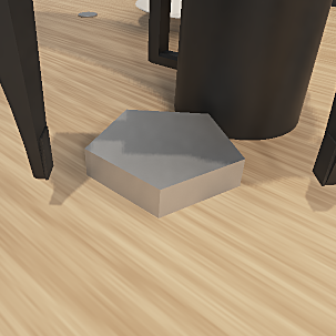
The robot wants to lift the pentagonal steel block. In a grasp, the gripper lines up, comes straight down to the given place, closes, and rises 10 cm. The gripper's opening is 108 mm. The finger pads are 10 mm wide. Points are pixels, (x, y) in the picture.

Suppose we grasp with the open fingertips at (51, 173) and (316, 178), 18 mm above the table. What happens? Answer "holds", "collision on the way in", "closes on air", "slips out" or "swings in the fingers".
closes on air
